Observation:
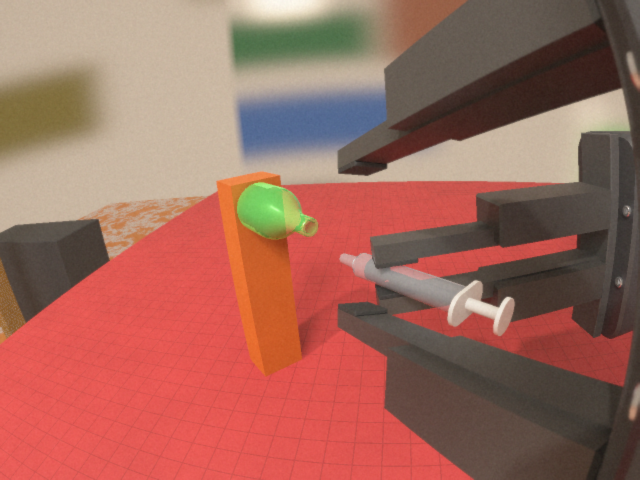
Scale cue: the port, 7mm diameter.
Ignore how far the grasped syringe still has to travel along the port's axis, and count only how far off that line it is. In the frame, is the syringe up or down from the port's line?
It's down from the line in the frame.
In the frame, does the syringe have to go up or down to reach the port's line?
It has to go up in the frame.
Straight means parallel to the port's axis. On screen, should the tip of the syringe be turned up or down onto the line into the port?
up
